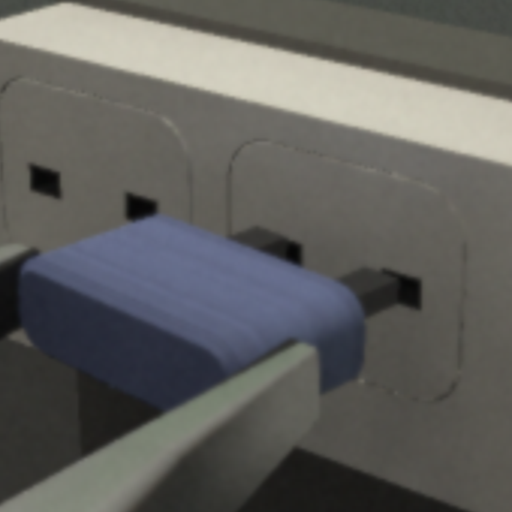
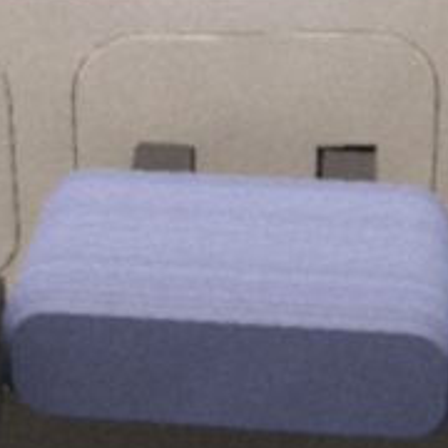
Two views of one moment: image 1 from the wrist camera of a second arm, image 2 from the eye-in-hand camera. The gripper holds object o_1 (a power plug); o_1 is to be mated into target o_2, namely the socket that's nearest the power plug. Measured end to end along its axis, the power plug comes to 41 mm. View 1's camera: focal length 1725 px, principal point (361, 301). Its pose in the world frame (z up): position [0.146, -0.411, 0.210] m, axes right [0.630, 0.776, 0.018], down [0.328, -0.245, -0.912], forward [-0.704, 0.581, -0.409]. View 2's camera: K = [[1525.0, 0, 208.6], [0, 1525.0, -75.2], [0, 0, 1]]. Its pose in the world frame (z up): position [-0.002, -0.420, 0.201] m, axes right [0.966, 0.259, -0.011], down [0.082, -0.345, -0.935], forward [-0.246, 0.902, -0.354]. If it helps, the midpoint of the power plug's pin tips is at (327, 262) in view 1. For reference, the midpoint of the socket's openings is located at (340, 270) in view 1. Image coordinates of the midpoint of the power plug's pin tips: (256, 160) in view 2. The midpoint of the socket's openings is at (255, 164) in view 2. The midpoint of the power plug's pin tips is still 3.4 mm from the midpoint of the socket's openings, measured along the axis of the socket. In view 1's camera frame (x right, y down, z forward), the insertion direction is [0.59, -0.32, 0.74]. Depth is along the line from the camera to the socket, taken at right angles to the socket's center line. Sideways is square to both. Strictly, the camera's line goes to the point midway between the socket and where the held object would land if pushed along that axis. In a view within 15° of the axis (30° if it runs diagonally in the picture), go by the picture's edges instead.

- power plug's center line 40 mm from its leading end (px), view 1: (122, 346)
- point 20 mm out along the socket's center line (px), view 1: (256, 314)
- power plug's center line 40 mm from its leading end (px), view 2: (227, 369)
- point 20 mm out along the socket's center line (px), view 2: (260, 255)
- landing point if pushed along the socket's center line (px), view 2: (256, 146)
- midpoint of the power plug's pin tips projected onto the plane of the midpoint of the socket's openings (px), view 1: (341, 255)
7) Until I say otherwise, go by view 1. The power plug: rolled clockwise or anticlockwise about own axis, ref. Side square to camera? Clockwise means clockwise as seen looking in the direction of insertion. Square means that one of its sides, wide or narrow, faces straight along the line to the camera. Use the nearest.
clockwise
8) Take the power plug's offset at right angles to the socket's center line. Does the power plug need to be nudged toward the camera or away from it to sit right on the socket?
Away from it
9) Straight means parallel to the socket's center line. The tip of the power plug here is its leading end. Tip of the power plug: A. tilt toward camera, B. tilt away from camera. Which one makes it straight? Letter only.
B
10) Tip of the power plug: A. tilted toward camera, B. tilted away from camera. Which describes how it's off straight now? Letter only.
A
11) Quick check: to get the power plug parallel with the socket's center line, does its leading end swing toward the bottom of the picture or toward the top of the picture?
up
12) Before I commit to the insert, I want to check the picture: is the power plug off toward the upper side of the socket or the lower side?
It's off toward the upper side in the picture.
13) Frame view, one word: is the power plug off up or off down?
up
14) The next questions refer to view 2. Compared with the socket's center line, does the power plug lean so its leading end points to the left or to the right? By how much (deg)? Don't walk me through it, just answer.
right, 6°
